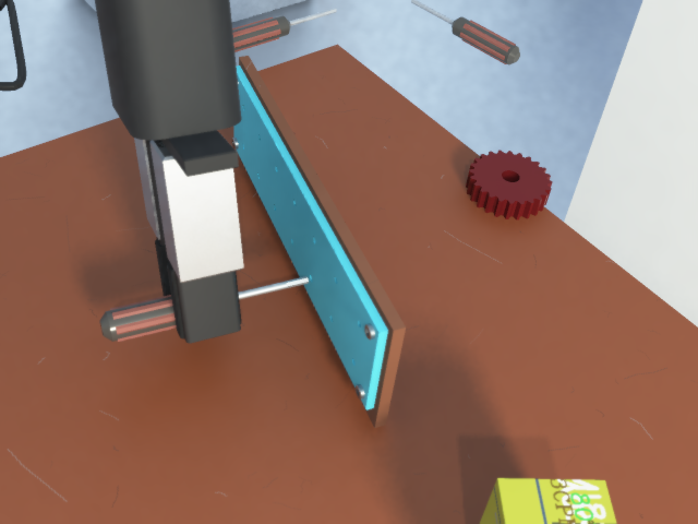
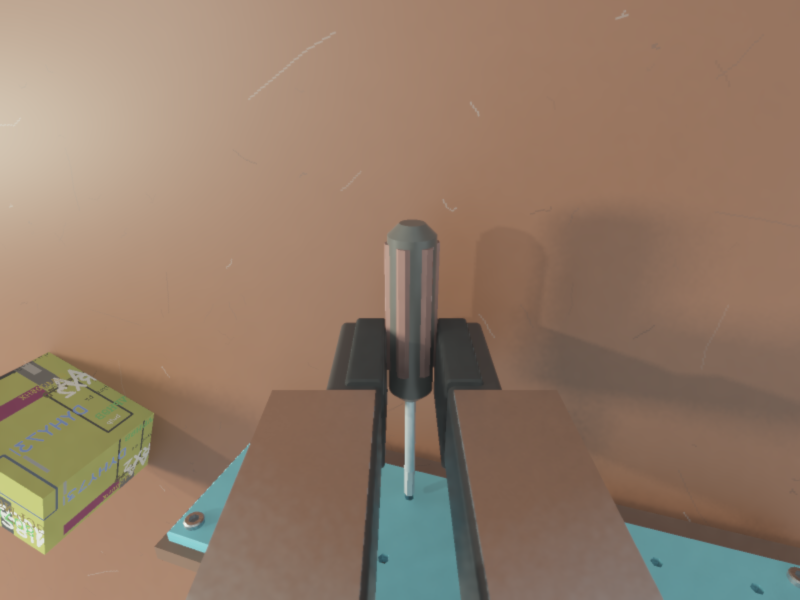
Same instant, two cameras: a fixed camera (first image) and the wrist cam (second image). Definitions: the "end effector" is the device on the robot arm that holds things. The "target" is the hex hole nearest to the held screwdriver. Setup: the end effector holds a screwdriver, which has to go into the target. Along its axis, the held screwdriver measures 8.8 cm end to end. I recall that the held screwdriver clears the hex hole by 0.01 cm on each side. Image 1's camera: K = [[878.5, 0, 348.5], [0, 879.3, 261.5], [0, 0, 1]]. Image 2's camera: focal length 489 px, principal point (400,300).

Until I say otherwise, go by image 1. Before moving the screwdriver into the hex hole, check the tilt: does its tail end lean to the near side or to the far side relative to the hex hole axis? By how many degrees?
0°
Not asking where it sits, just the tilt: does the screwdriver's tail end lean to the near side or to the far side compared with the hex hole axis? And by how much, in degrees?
0°
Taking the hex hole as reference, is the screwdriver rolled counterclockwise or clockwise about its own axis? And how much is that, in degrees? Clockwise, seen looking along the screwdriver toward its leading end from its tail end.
Unclear from this view: probably between 1° clockwise and 27° counterclockwise. I'd look again from closer, or from another side.
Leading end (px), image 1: (307,279)
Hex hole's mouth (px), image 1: (311,278)
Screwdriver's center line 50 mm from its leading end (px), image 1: (195,306)
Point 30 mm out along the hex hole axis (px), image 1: (244,294)
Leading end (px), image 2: (409,493)
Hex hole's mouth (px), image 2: (409,496)
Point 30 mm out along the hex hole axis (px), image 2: (410,420)
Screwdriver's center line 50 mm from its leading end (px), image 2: (410,358)
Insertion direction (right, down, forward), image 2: [0.00, 0.91, 0.41]
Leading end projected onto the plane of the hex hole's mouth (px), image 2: (409,496)
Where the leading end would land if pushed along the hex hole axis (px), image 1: (311,278)
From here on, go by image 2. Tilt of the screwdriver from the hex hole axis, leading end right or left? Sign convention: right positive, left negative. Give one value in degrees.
0
